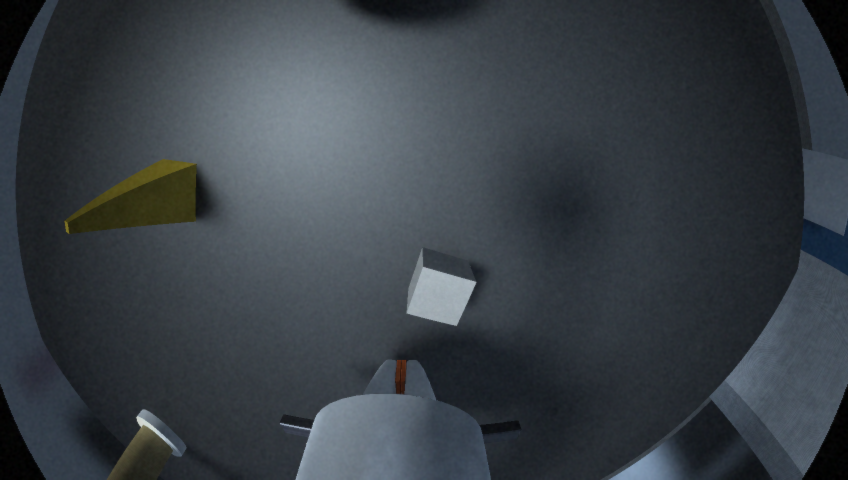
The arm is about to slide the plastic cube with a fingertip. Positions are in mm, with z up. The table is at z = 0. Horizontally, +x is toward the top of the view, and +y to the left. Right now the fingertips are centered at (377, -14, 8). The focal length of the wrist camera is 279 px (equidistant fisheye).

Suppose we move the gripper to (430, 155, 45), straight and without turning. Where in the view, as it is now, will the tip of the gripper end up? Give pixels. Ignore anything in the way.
(111, 292)

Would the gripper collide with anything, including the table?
No.
